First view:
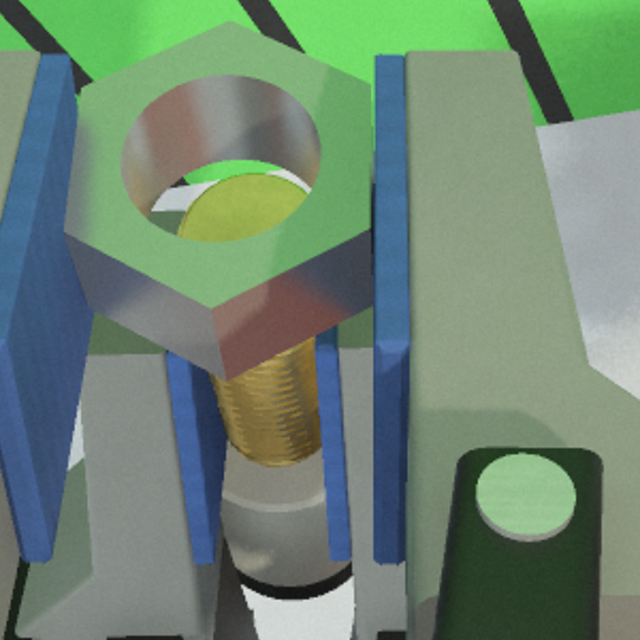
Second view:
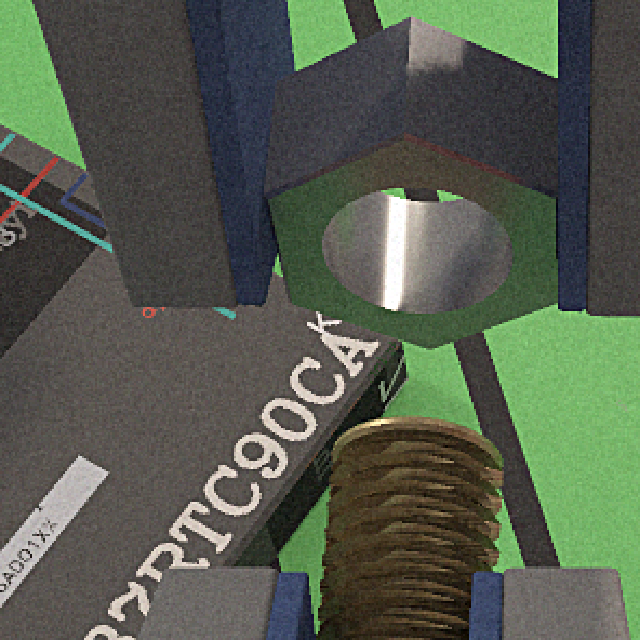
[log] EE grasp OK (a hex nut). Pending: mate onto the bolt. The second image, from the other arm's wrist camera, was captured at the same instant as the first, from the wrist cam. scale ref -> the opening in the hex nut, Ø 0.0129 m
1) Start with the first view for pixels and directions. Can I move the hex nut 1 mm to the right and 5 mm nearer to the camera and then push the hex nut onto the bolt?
No. That move goes the wrong way. Swing the hex nut's tail end 7° nearer to the camera, pivoting on its leading end. Move the hex nut 1 mm to the right and 5 mm further from the camera. Then guide it straight on.
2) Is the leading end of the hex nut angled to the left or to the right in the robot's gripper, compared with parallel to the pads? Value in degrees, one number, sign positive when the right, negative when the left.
2
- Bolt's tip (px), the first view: [253, 237]
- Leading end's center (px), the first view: [235, 237]
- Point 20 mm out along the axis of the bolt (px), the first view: [234, 112]
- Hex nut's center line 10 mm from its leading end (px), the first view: [221, 157]
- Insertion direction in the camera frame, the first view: [0.01, 0.48, 0.88]
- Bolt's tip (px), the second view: [418, 454]
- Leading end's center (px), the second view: [418, 253]
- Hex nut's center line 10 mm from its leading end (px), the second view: [424, 141]
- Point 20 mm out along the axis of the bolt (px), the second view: [435, 205]
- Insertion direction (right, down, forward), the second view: [-0.03, 0.93, -0.35]
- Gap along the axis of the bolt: 12 mm
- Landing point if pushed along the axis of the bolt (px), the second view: [406, 414]
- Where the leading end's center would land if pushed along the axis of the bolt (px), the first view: [247, 304]
